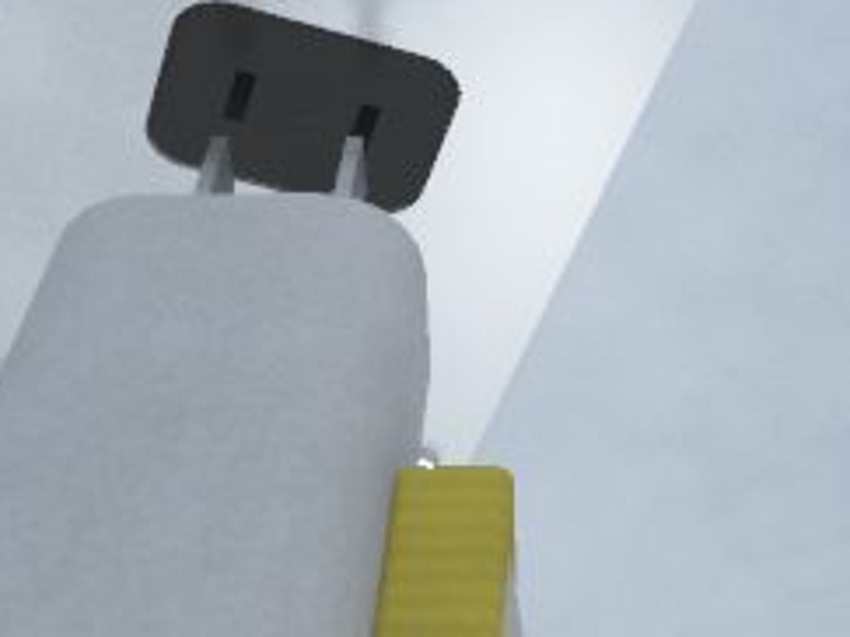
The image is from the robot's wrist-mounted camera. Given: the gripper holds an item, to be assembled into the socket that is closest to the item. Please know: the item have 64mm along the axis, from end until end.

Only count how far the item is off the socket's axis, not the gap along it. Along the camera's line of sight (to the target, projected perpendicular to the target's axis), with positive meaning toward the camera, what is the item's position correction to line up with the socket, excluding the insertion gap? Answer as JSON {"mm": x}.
{"mm": -1.3}

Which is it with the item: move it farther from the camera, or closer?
Move it farther from the camera, 1.3 mm.

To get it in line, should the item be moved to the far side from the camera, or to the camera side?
To the far side from the camera, 1.3 mm.

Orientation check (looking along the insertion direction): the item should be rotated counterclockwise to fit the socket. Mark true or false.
False

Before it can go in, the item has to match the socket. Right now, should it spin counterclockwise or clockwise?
clockwise

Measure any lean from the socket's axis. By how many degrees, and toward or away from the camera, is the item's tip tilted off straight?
6.7 degrees, away from the camera.

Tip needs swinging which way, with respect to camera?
Toward the camera.

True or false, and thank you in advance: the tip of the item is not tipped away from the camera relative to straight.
False
